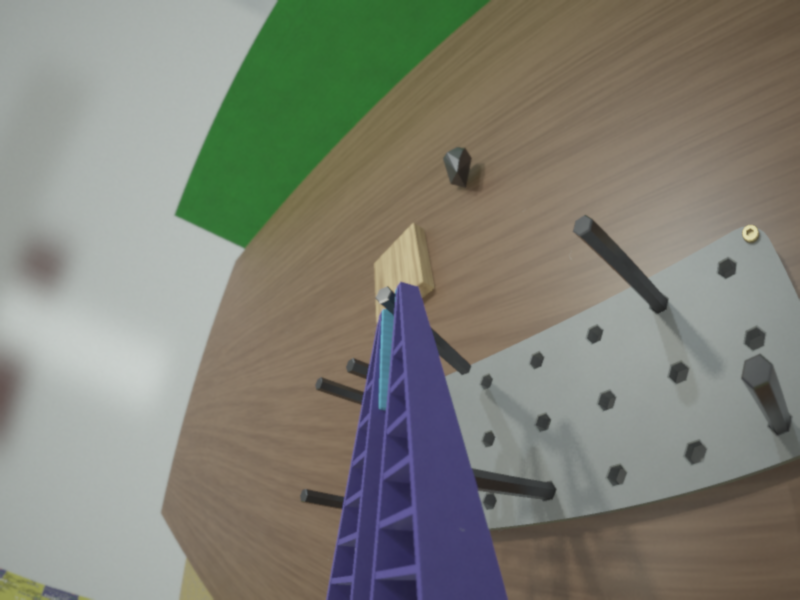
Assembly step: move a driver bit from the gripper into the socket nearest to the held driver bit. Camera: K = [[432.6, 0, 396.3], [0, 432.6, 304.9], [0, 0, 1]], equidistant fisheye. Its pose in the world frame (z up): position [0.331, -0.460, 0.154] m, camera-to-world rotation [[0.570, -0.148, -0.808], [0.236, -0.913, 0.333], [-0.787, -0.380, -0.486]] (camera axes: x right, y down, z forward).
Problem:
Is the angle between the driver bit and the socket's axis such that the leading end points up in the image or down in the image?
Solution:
Down
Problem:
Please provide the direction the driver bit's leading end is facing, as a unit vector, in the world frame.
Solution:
[-0.31, -0.10, -0.95]
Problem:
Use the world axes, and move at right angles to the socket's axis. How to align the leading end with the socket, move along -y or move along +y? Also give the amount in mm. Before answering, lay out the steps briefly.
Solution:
Move down in the image ≈ 1.9 mm, along [-0.30, -0.95, 0.00]
Move farther from the camera ≈ -2.0 mm, along [-0.95, 0.30, 0.00]
y: 1.9 × -0.95 + -2.0 × 0.3 = -2.4 mm
Answer: -y, 2.4 mm
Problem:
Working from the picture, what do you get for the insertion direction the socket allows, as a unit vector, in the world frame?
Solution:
[0.00, 0.00, -1.00]
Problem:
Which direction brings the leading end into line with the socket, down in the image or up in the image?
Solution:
Down
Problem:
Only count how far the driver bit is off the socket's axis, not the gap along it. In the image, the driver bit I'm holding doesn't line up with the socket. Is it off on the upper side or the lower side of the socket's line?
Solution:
upper
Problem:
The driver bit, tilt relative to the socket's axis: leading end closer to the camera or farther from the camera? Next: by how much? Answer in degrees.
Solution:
Farther, 15°
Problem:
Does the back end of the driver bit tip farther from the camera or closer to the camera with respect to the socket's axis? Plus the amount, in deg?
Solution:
Closer, 15°
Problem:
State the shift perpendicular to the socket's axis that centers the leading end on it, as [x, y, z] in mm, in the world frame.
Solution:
[1.4, -2.4, 0.0]
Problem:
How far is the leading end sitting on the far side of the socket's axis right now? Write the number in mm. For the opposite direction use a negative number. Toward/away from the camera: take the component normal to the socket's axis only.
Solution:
2.0
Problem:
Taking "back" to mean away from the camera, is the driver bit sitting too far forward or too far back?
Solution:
too far back
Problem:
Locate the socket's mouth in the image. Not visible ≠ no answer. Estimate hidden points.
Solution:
[486, 381]
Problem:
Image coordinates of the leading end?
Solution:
[465, 368]
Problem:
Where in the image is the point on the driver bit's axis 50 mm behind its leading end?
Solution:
[407, 316]
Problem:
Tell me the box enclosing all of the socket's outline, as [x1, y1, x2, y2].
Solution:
[480, 374, 492, 389]
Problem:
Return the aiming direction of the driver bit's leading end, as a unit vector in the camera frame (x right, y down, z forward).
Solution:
[0.55, 0.50, 0.67]
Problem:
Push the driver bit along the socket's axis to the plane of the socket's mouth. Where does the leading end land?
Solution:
[484, 377]
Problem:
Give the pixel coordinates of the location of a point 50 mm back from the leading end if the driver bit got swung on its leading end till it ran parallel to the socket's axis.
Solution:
[376, 330]
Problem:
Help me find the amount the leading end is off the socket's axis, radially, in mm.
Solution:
2.8 mm
